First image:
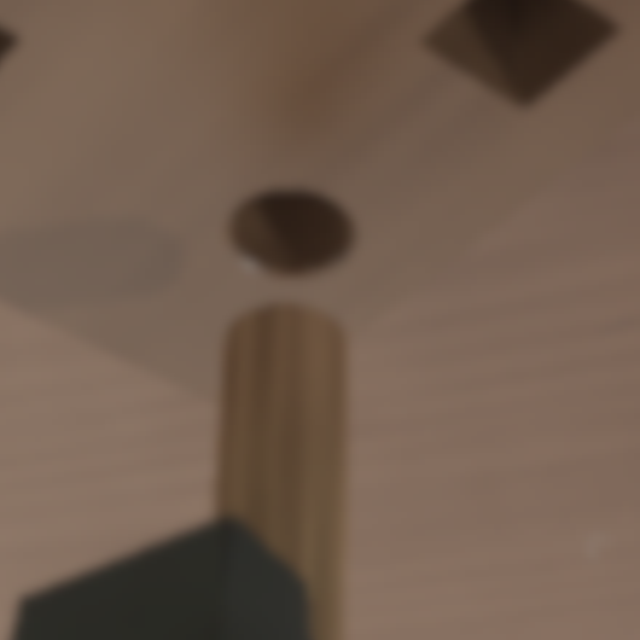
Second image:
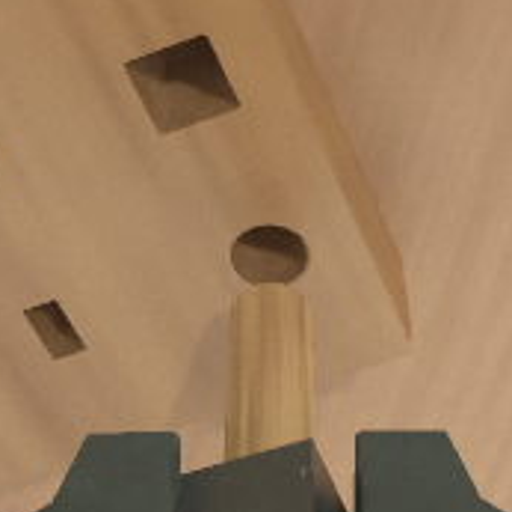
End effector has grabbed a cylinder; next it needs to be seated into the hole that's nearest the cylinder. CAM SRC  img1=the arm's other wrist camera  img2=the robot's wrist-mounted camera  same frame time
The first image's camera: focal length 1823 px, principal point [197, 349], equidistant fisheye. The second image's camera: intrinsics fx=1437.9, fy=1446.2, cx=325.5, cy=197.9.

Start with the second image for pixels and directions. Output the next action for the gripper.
It's lined up and straight, so push it straight in.
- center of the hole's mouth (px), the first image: [290, 234]
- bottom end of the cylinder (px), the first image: [286, 340]
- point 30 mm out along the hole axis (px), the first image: [276, 596]
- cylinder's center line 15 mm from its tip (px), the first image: [279, 522]
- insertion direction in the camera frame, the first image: [0.06, -0.77, 0.63]
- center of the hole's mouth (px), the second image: [269, 258]
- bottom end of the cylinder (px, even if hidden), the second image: [270, 312]
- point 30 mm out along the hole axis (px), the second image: [270, 444]
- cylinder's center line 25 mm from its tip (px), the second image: [268, 478]
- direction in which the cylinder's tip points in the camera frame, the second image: [-0.03, -0.55, 0.83]
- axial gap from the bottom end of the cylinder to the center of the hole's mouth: 9.7 mm
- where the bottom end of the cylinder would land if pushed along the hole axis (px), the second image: [269, 258]
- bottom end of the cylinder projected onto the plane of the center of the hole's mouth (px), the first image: [290, 235]
